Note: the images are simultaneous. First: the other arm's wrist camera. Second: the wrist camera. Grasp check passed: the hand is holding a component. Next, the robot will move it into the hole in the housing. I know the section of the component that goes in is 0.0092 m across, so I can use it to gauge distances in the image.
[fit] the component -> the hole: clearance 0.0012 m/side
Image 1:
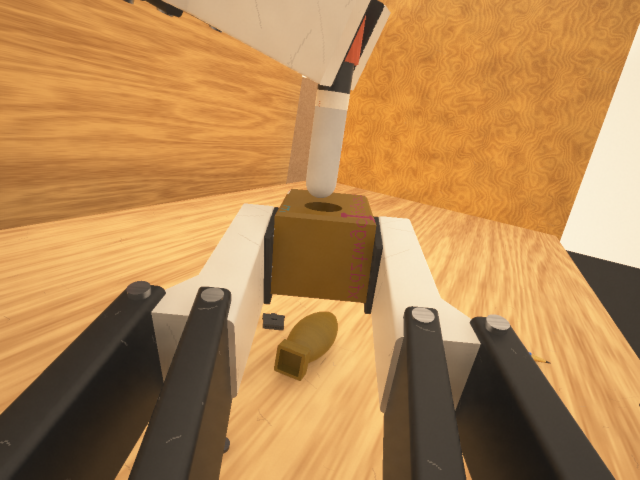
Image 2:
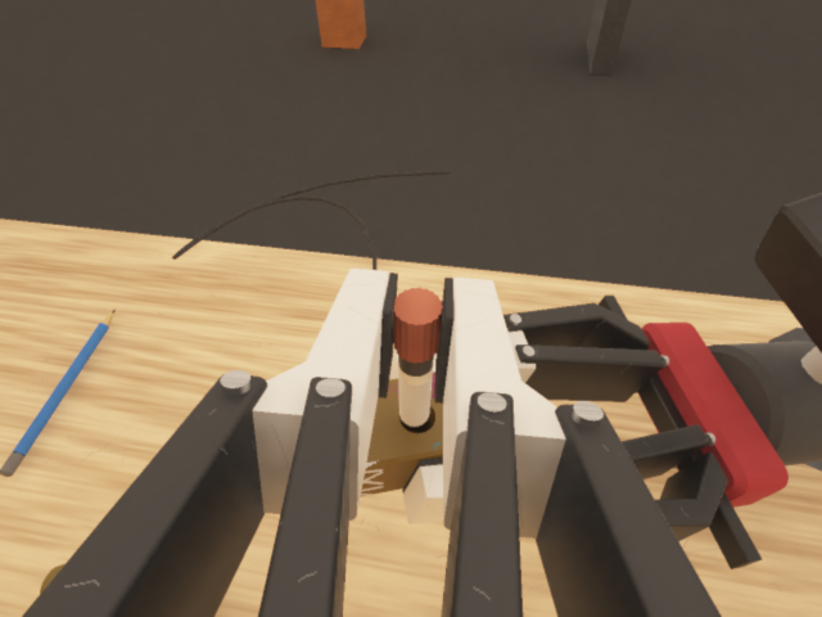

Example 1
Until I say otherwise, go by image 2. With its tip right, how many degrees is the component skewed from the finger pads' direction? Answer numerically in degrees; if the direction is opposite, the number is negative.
2
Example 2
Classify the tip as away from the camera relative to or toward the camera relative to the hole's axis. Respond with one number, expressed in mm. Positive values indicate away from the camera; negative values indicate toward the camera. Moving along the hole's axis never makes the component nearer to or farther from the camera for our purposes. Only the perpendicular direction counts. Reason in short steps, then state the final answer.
Image 2: tip at [414, 418], hole at [417, 416]
Image 1: tip at [319, 197], hole at [323, 206]
Let g be the gap along the axis, d the offset away from image 2's camera, and s the offset to the right in image 2
s ≈ -1.0 mm
In image 2 it looks -0.6 mm out along the axis: 0.44 g + 0.9 d + 0.01 s = -0.6
In image 1 it looks 2.7 mm out along the axis: 0.97 g - 0.07 d - 0.23 s = 2.7
Solving: g = 2.4 mm, d = -1.8 mm
Final answer: -1.8
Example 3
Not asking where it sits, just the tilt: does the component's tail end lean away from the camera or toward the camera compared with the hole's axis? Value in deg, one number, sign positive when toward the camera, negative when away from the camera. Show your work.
If it were straight, the component would be seen about 26° from end-on
It's seen about 29° from end-on
Its tail end leans 29 - 26 = 3° away from the camera, so its tip points toward the camera
Final answer: -3
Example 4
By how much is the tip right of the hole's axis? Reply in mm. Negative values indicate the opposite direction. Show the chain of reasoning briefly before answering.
Tip at [414, 418], hole at [417, 416]
Gap along the axis ≈ 2.5 mm
Pushed straight in, it lands at [413, 421]
Its miss has a component of 3.1 px left
Scale that way ≈ 3.19 px/mm
Offset = 3.1 / 3.19 = 1.0 mm
Final answer: -1.0
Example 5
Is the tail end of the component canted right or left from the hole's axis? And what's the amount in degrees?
left, 1°
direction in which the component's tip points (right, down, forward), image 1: [-0.13, 0.94, 0.31]
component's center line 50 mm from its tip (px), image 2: [417, 314]
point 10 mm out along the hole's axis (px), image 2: [418, 401]
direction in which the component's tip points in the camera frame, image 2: [-0.01, 0.65, 0.76]
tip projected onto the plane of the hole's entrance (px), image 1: [318, 205]
